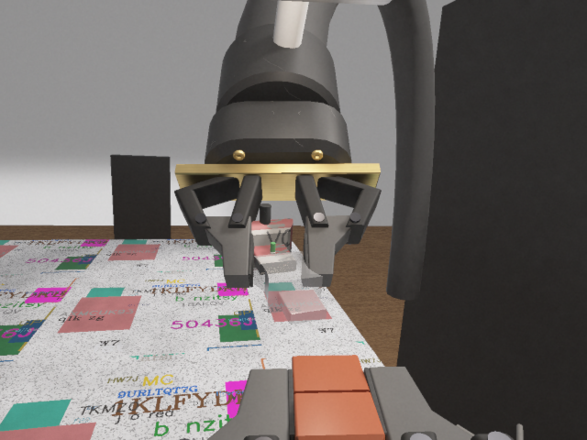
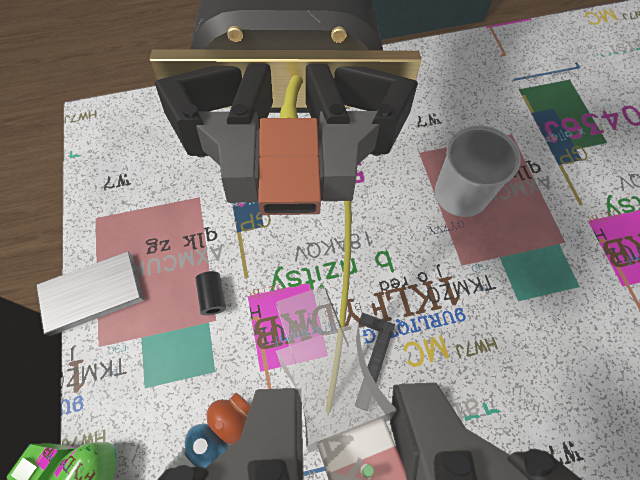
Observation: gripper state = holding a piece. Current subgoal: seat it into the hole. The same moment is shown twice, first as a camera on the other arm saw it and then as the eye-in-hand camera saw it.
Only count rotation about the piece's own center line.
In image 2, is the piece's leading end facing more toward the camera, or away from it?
Away
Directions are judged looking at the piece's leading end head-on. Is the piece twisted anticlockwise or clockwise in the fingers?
Clockwise
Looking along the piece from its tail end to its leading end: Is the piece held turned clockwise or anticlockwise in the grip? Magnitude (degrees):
Anticlockwise, 3 deg
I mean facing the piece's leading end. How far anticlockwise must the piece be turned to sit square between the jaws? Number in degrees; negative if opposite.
3
